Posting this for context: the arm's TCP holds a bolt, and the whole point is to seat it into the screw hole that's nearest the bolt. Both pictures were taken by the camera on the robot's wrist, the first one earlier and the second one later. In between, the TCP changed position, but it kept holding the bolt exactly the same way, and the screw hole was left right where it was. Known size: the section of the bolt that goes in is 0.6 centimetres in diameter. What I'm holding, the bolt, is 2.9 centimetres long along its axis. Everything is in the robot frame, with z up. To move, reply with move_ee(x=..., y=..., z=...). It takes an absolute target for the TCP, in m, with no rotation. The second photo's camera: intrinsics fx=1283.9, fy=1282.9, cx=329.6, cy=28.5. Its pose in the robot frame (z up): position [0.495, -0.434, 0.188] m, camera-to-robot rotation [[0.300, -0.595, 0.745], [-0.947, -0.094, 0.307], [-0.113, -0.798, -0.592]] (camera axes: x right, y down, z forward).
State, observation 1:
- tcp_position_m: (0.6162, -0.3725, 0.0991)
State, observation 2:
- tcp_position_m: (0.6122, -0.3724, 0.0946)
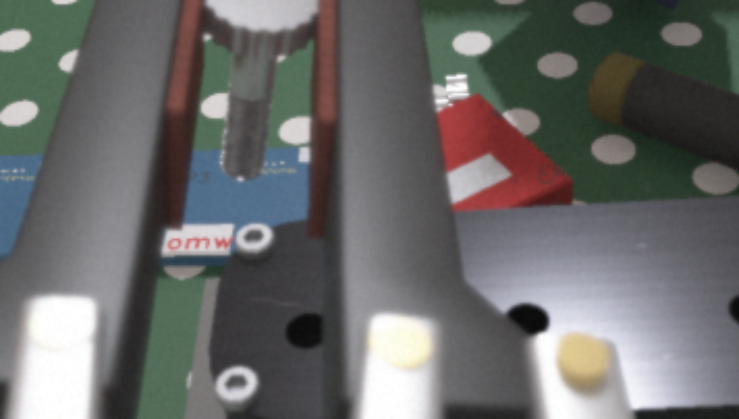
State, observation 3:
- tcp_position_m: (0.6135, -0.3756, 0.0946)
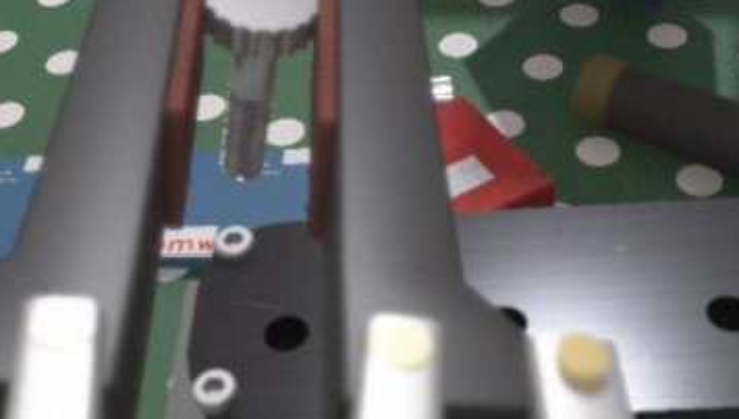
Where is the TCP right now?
(0.6135, -0.3756, 0.0946)
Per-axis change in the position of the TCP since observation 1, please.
(-0.0027, -0.0031, -0.0045)
